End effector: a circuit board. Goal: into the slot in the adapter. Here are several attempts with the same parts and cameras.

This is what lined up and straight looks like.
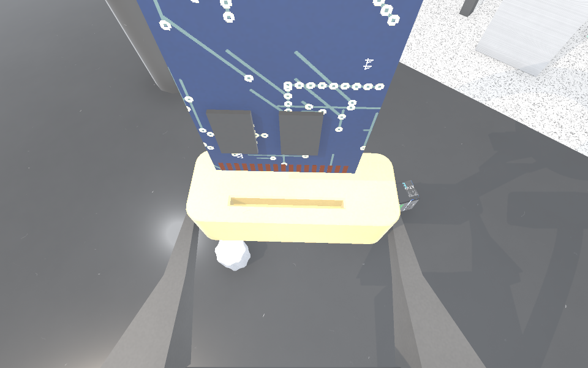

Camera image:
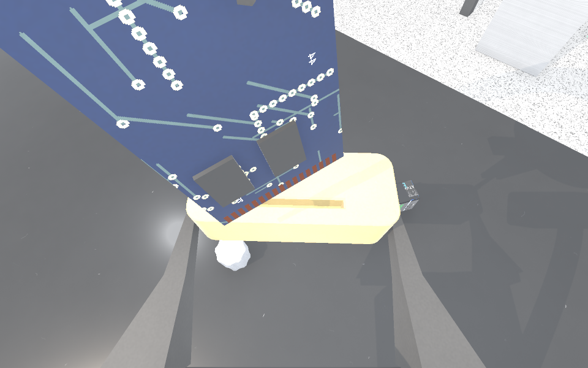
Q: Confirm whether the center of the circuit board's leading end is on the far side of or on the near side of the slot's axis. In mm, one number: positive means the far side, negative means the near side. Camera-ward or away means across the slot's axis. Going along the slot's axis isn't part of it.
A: -4.2
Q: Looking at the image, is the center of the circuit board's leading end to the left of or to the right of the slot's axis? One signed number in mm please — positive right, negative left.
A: -0.7
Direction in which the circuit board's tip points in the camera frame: [0.19, 0.46, 0.87]

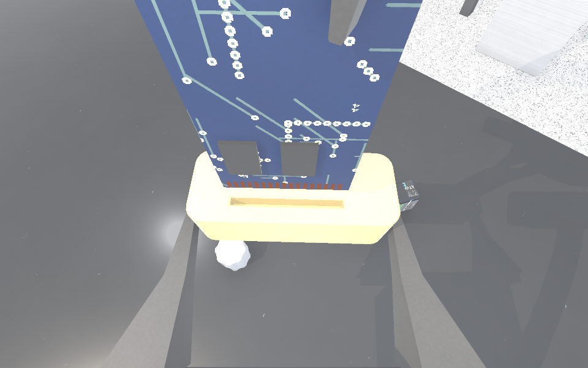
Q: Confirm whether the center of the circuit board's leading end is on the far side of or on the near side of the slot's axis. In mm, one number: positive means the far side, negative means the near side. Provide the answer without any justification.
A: -0.3
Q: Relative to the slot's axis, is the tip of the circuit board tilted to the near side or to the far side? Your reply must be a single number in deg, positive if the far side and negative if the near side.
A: 0
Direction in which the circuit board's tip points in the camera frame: [0.00, 0.48, 0.88]

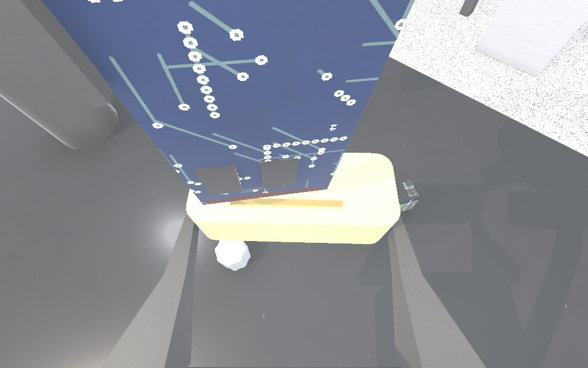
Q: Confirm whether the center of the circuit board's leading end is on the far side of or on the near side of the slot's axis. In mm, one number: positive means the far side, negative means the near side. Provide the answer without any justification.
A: -1.4
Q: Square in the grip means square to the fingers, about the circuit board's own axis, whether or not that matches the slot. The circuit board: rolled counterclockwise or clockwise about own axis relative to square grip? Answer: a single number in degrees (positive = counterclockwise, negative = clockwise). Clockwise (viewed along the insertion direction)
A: -11
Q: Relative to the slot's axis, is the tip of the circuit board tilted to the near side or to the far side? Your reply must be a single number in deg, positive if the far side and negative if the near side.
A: 6
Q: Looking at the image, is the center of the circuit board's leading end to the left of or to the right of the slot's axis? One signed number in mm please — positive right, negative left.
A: -6.2
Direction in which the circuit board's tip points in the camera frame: [-0.05, 0.39, 0.92]

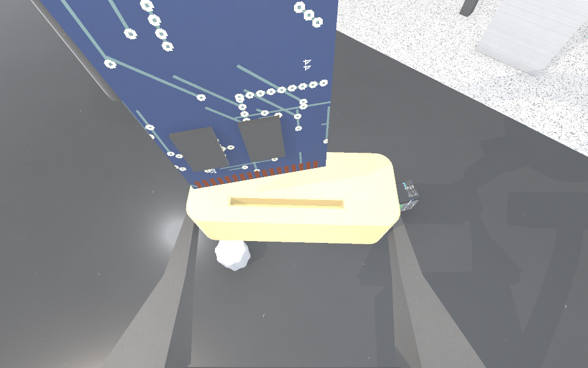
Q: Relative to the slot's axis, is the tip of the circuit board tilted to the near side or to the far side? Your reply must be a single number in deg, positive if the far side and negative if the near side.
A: -1
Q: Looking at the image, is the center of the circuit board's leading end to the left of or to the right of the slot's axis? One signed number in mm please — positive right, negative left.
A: -7.1
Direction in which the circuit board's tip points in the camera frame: [0.06, 0.48, 0.87]

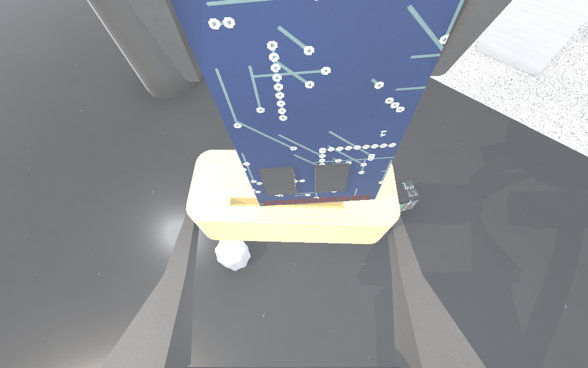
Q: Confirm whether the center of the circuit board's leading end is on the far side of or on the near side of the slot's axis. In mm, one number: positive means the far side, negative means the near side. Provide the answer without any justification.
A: -0.1
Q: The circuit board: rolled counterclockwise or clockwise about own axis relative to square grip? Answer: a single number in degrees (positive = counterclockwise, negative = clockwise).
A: 0
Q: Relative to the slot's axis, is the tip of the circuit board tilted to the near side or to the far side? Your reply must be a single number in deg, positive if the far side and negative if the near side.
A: 0
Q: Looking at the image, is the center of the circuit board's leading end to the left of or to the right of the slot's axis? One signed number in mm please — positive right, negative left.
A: 9.8
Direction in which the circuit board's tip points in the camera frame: [0.07, 0.48, 0.88]
